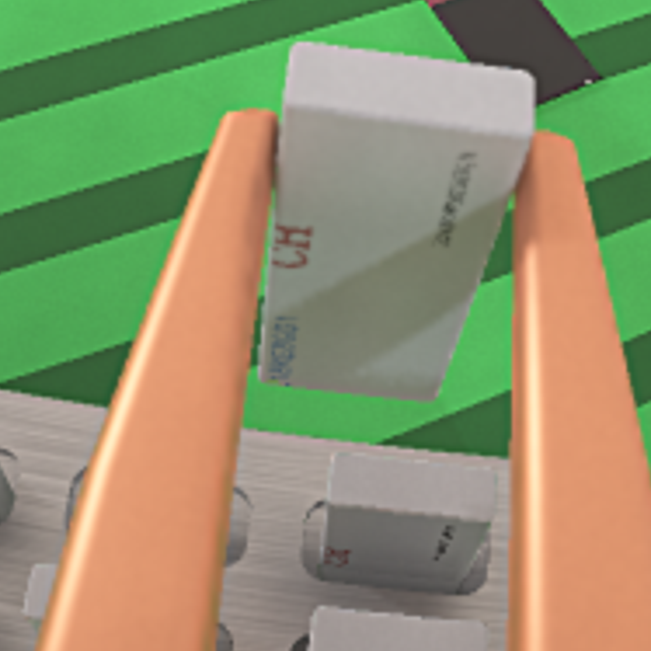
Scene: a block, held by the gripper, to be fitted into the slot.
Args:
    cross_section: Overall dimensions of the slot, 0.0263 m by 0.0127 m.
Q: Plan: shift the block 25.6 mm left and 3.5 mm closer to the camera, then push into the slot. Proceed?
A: Not yet. Tilt the block's back end 3° left, pivoting on its leading end. Then make that move, and guide it straight in.

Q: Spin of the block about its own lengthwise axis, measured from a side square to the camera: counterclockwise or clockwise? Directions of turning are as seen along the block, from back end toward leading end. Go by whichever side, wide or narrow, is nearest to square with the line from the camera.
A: counterclockwise

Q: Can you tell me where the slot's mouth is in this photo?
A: [157, 515]

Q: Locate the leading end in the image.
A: [349, 367]

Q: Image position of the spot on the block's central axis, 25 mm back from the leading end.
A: [374, 257]

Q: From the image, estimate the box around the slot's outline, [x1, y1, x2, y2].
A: [58, 461, 255, 571]

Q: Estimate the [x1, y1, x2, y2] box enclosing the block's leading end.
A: [256, 329, 439, 404]

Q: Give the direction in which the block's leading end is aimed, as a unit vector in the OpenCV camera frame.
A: [-0.16, 0.65, 0.75]

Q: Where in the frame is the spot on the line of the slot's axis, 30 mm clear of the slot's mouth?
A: [137, 436]

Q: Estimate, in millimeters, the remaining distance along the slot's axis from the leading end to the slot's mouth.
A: 40.0 mm

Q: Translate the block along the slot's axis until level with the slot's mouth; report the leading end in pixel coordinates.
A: [335, 485]
